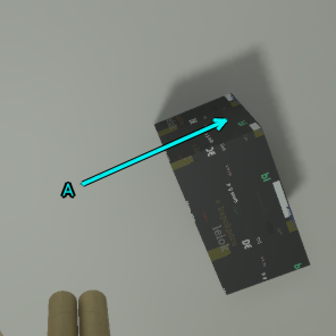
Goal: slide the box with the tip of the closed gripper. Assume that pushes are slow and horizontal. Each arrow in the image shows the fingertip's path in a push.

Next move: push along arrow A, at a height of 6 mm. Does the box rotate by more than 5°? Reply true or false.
true
